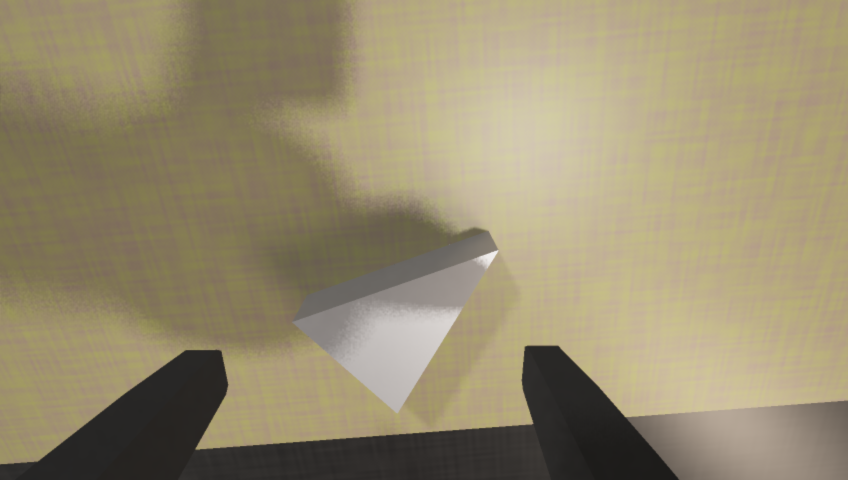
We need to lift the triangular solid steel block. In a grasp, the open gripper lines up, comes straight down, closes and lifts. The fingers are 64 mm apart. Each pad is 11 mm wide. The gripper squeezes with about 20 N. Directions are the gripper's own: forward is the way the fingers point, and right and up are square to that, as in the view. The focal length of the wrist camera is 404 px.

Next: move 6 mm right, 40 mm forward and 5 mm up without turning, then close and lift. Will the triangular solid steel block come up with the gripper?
Yes

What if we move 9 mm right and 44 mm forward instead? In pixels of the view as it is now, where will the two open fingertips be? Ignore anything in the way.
(314, 280) and (516, 278)

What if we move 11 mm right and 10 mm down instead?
(284, 405) and (570, 401)
